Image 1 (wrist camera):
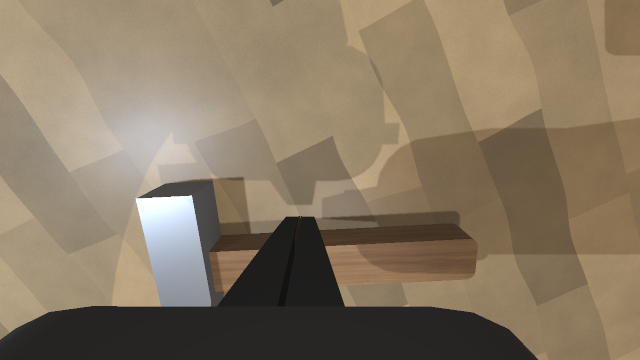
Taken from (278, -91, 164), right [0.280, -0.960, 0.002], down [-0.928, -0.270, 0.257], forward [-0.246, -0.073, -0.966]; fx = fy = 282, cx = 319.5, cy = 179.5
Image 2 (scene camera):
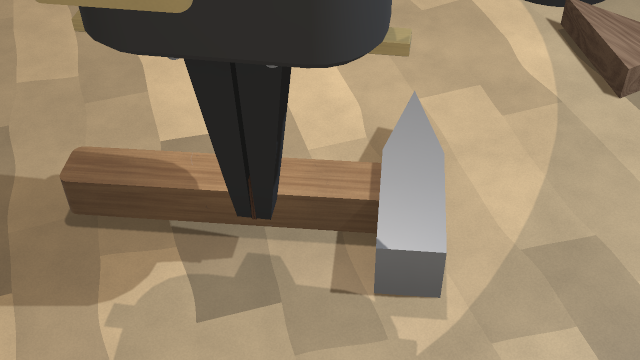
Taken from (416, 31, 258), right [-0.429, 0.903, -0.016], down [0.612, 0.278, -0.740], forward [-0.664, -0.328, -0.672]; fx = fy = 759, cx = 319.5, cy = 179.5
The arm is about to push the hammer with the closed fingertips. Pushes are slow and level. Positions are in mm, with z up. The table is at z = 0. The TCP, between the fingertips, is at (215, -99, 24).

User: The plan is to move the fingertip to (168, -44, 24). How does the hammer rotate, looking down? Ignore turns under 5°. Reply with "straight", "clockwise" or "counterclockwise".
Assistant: straight
